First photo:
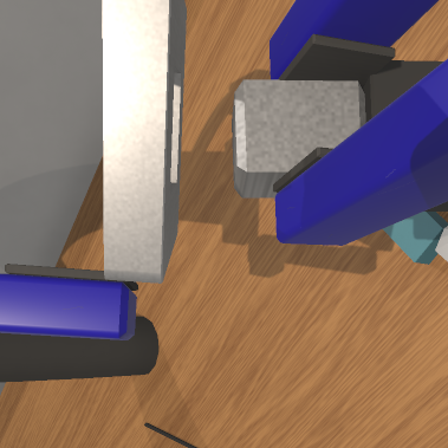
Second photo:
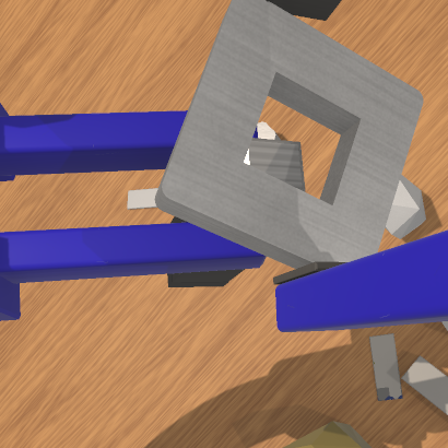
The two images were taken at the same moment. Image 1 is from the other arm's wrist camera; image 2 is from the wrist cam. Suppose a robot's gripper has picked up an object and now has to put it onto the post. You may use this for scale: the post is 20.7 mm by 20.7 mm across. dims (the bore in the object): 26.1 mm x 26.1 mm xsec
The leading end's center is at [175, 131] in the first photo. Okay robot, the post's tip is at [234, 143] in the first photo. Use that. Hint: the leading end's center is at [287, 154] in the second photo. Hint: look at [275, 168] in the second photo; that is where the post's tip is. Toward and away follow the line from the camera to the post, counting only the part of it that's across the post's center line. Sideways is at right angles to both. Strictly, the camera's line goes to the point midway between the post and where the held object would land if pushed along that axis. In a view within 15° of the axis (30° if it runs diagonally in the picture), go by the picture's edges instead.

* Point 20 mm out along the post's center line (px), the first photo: [149, 142]
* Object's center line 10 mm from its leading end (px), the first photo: [132, 126]
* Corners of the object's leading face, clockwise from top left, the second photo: [226, 10], [402, 111], [346, 291], [151, 206]
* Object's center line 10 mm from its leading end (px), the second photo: [302, 141]
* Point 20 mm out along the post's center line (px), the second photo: [302, 138]
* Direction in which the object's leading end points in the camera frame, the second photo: [-0.34, 0.04, 0.94]
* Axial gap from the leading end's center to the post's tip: 13.7 mm
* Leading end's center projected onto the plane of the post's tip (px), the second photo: [270, 174]
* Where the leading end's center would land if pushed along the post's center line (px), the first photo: [234, 131]

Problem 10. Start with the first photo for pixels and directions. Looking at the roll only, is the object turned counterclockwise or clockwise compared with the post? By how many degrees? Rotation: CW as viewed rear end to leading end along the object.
23° clockwise

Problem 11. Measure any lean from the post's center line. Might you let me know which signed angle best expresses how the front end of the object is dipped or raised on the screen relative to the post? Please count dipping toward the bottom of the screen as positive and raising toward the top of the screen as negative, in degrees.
+5°

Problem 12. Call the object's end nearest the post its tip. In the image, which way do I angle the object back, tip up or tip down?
Tip up

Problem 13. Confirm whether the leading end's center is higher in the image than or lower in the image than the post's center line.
Higher

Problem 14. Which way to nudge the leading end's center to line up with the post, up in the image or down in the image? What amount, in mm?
2.6 mm down

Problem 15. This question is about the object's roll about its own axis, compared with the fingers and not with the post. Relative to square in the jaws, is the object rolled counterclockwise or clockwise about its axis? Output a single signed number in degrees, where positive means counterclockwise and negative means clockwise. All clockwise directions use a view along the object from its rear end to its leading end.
-22

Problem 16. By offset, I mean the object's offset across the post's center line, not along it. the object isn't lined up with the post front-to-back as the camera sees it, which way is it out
forward, toward the camera
